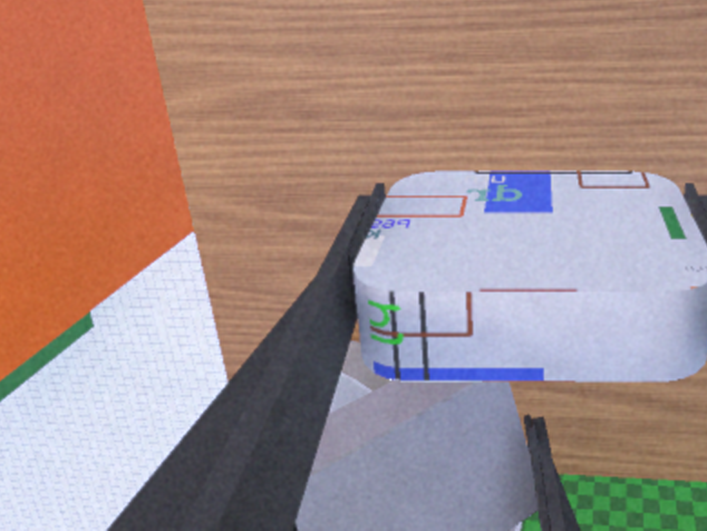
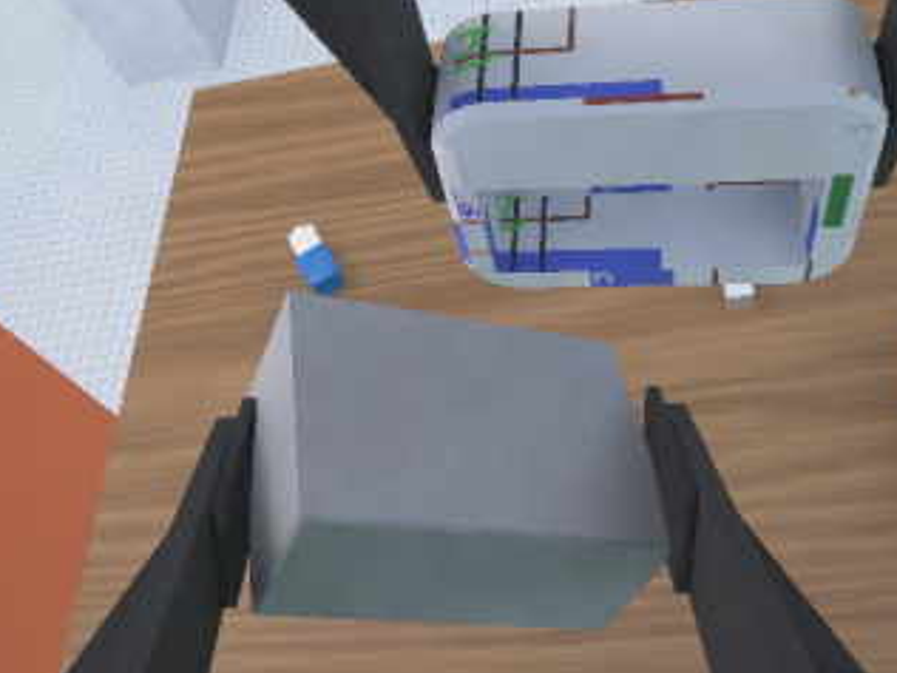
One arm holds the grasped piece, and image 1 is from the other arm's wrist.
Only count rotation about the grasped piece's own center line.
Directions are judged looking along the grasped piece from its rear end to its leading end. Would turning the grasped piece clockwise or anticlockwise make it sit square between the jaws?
anticlockwise
